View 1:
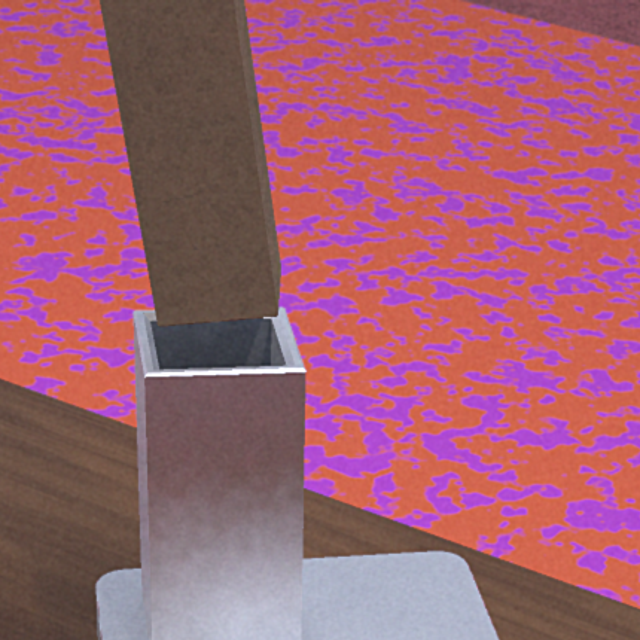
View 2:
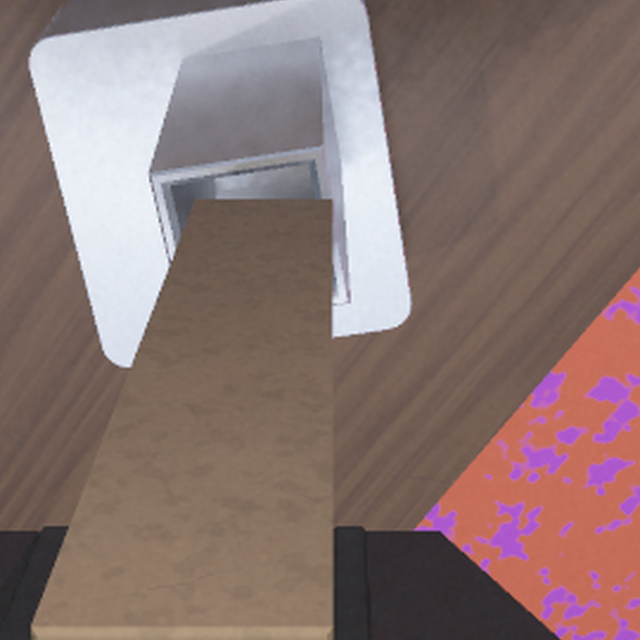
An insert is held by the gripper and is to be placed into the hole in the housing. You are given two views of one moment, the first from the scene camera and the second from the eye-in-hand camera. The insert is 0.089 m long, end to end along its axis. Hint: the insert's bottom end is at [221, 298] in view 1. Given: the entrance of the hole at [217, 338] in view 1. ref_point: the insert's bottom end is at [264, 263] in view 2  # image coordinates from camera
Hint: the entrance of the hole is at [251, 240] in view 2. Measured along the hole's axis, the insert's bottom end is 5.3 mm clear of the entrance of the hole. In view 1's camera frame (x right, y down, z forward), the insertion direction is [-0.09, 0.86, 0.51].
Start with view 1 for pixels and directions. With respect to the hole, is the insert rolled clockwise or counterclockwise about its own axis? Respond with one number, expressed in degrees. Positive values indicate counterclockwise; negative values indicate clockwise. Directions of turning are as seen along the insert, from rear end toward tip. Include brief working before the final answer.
Across its tip, its midline runs from [162, 303] to [280, 293]
Matched to the hole, that would run from [162, 307] to [279, 289]
So it's rolled about 9° clockwise
Answer: -9
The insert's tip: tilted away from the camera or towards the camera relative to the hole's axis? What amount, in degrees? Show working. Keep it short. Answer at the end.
If it were straight, the insert would be seen about 67° from end-on
It's seen about 66° from end-on
Its rear end leans 67 - 66 = 1° towards the camera, so its tip points away from the camera
Answer: away, 1°
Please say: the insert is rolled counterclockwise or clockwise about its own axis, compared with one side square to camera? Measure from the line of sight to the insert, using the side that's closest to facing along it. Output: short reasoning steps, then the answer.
Across its tip, its midline runs from [162, 303] to [280, 293]
Square to the camera, that would run from [162, 306] to [280, 290]
So it's rolled about 7° clockwise
Answer: clockwise
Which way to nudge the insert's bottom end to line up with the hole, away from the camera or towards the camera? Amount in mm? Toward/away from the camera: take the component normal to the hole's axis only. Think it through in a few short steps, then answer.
View 1: tip at [221, 298], hole at [217, 338]
View 2: tip at [264, 263], hole at [251, 240]
Let g be the gap along the axis, d the offset away from view 1's camera, and s the offset to the right in view 1
s ≈ 0.6 mm
In view 1 it looks 5.6 mm out along the axis: 0.91 g + 0.41 d = 5.6
In view 2 it looks 1.8 mm across the axis (right is positive): 0.99 d + 0.16 s = 1.8
Solving: g = 5.4 mm, d = 1.7 mm
Answer: towards, 1.7 mm
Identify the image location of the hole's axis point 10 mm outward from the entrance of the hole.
[217, 271]
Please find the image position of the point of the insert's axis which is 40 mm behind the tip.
[176, 13]
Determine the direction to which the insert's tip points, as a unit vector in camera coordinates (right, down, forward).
[0.05, 0.84, 0.54]
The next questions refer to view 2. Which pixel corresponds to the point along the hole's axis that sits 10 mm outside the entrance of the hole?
[248, 276]
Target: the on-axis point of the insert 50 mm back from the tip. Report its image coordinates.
[235, 447]
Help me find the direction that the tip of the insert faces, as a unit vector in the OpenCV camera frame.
[0.00, -0.26, 0.97]
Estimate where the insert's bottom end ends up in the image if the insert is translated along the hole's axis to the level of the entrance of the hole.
[266, 244]
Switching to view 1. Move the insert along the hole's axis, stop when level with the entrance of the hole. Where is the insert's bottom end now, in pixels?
[221, 333]
